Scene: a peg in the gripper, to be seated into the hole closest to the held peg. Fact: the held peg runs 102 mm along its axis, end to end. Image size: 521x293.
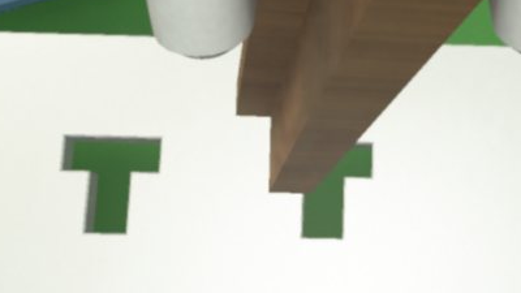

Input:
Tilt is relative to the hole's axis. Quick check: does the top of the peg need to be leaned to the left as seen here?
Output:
Yes.

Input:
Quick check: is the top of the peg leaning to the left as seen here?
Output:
No.

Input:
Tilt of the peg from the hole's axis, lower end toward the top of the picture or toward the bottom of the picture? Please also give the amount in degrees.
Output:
down, 1 degree

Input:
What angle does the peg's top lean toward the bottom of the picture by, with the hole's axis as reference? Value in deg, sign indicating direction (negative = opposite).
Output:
-1

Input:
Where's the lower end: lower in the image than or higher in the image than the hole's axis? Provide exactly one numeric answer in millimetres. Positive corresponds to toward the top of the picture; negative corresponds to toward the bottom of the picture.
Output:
4

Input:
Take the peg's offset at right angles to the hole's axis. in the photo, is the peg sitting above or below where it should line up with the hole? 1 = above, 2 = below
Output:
1

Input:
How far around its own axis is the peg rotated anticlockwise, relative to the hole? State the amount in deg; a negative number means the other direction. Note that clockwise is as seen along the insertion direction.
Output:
1
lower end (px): [290, 139]
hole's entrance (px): [323, 189]
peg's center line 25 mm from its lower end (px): [309, 100]
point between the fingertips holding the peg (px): [372, 21]
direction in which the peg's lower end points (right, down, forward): [-0.18, 0.23, 0.96]
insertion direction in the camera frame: [-0.03, 0.21, 0.98]

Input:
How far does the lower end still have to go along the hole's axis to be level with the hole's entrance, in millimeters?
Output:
Unclear from nearly end-on: roughly 18 to 35 mm. A side view would settle it.
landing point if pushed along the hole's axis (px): [300, 170]
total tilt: 9 degrees
